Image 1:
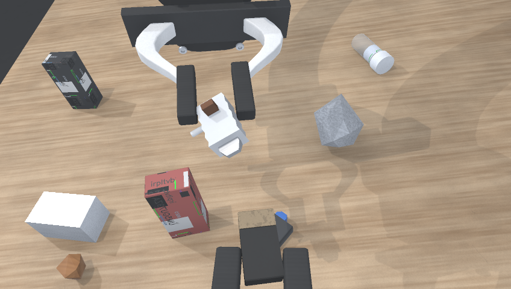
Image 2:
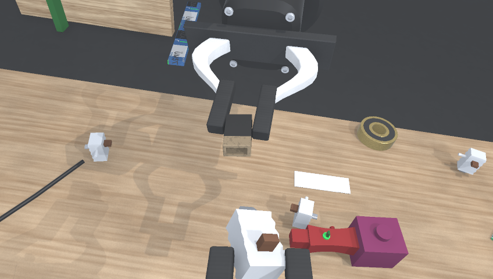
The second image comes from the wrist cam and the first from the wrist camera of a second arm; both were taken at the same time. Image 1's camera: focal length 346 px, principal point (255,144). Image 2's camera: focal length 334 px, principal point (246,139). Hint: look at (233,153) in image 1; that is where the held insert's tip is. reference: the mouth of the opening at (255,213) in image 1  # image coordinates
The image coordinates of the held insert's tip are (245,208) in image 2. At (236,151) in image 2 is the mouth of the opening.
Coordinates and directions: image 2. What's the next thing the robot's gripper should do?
Tilt the held insert's back end 14° left, pivoting on its tip. Roll it 23° counterclockwise, as seen from its back end. Move the held insert 6 mm left and 4 mm to the near side. Then push it straight in.
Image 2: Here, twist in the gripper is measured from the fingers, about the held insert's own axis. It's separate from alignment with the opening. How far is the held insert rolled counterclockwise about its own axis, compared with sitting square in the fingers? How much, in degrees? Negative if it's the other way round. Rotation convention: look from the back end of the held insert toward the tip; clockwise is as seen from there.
-23
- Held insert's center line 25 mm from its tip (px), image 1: (215,111)
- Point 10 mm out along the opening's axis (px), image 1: (252,189)
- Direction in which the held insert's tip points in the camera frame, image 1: [0.37, 0.77, -0.52]
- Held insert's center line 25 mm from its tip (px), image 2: (260,265)
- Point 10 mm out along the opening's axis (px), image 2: (235,166)
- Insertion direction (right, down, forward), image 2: [0.04, -0.66, 0.75]
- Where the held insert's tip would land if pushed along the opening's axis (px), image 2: (248,157)
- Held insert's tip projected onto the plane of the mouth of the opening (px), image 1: (241,219)
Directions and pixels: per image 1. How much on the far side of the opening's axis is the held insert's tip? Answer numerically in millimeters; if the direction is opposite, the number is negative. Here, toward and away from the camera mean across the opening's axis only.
4
